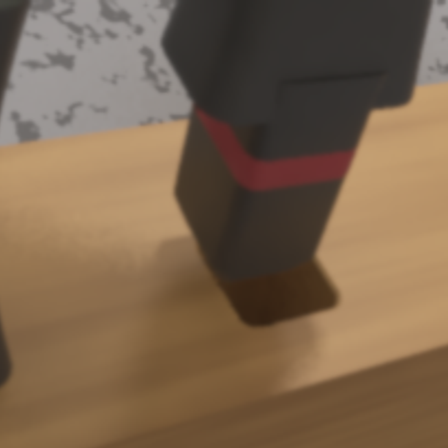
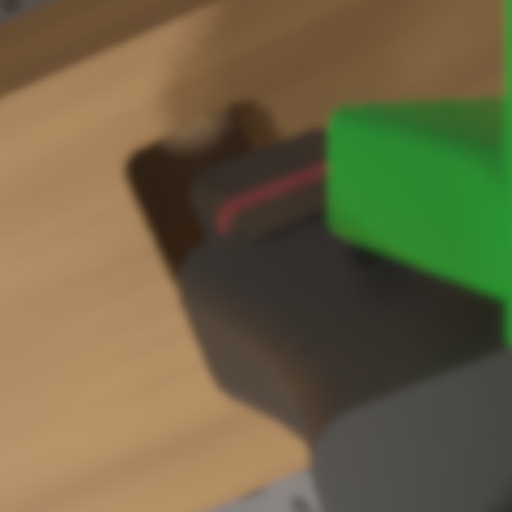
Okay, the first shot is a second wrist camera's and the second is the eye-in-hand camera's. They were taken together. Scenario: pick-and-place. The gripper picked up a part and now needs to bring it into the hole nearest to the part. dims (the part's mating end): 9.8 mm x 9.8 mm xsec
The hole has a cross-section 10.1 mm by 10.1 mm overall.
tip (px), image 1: [239, 241]
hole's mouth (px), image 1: [269, 271]
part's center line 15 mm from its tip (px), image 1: [285, 89]
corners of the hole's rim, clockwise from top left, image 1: [192, 238], [289, 218], [344, 304], [247, 329]
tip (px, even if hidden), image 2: [279, 215]
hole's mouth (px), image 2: [222, 197]
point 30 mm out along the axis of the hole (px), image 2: [342, 319]
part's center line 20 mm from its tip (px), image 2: [363, 293]
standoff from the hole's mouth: 2.2 mm
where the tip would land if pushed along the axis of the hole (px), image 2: [271, 208]
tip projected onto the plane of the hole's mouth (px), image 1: [233, 260]
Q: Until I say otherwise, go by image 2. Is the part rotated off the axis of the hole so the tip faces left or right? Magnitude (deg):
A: 0°
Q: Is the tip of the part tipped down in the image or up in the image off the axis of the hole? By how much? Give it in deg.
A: 0°
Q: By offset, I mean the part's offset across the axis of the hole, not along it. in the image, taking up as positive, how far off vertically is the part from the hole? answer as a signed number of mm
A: -0.6 mm
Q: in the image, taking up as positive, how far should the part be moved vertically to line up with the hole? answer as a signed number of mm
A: +0.6 mm
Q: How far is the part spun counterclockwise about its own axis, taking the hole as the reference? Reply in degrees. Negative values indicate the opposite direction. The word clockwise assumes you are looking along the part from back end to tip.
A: -2
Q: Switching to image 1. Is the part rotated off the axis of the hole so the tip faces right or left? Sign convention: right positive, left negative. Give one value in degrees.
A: 0
